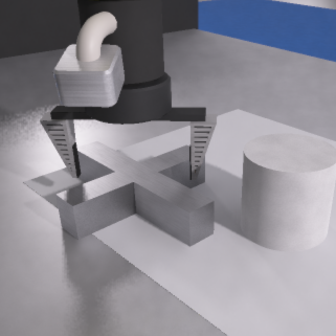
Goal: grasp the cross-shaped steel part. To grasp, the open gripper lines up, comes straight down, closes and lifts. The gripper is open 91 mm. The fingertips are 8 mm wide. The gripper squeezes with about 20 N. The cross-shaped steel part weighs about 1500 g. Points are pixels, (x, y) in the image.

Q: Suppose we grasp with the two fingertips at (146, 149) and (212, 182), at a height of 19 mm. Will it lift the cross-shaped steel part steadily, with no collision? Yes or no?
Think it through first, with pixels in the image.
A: Way in: clear.
The fingers overlap it by 10 mm from their tips.
Width at the pads: 24 mm
Once gripped, the pads press on it head-on.
Weight: about 1500 g
Center of mass: (138, 187), 45 mm horizontally from the middle of where it's gripped
That's more twist than the pads can resist.
Answer: No
